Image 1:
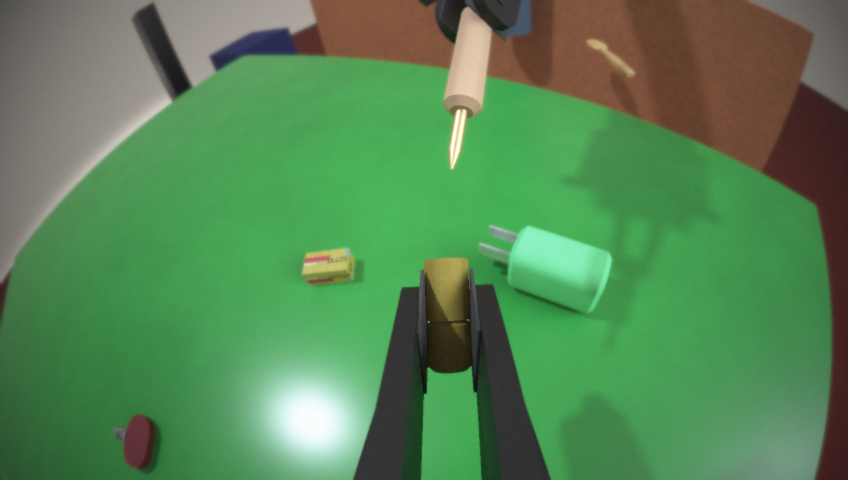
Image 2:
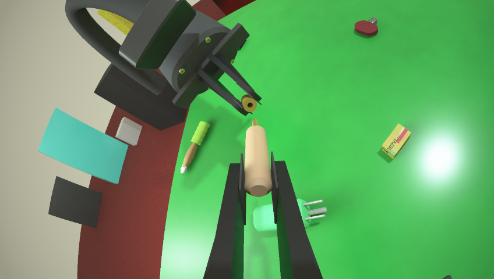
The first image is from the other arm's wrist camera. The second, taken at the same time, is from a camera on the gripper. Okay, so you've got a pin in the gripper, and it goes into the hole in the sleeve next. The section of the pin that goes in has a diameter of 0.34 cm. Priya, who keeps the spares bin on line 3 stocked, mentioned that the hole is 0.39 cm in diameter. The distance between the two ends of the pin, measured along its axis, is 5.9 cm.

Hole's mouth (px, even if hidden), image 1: [445, 260]
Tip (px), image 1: [451, 169]
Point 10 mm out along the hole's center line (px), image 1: [443, 216]
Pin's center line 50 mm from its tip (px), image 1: [475, 30]
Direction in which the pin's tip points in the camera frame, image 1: [-0.18, 0.96, -0.21]
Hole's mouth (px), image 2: [250, 105]
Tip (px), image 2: [254, 118]
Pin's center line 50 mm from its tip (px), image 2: [257, 174]
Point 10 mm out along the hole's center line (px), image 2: [251, 108]
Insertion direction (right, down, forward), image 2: [-0.10, -0.35, 0.93]
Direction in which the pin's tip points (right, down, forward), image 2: [0.01, -0.53, 0.85]
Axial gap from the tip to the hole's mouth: 22.2 mm
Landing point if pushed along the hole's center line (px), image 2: [250, 110]
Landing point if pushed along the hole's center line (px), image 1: [457, 261]
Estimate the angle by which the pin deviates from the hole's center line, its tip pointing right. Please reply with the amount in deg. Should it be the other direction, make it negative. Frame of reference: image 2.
6
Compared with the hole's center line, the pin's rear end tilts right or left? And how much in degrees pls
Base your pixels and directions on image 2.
Left, 6 deg
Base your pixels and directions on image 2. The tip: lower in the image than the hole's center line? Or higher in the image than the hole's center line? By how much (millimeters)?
Lower, 3.7 mm
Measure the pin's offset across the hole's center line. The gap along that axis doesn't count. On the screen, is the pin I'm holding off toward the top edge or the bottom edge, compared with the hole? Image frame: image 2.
bottom
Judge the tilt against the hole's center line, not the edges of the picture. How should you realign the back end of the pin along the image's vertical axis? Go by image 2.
Tilt it up
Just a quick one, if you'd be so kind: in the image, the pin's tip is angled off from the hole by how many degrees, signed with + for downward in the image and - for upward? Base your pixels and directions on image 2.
-12°
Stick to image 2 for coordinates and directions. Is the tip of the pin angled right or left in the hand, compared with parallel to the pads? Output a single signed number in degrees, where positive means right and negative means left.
0
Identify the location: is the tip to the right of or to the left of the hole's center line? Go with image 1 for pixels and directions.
Right
